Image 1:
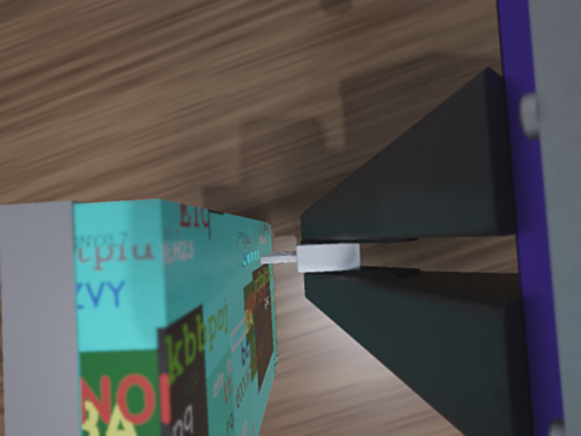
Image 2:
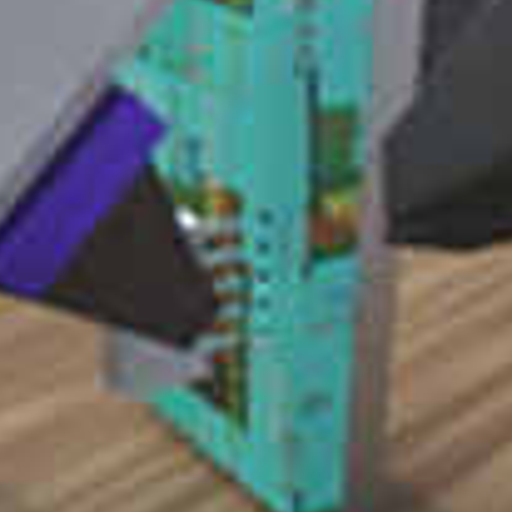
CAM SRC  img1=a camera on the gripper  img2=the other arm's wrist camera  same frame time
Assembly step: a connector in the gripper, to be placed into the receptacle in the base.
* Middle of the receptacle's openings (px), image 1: (251, 257)
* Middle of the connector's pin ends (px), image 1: (267, 257)
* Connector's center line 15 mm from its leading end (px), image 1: (320, 254)
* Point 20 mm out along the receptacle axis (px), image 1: (323, 253)
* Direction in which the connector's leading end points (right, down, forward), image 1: [-1.00, 0.06, 0.06]
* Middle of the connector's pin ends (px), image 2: (241, 283)
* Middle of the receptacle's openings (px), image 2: (263, 279)
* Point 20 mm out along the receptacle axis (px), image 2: (156, 306)
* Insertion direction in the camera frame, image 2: [0.77, -0.29, 0.56]
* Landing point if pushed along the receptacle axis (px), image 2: (263, 277)
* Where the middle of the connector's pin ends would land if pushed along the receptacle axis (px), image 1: (251, 257)
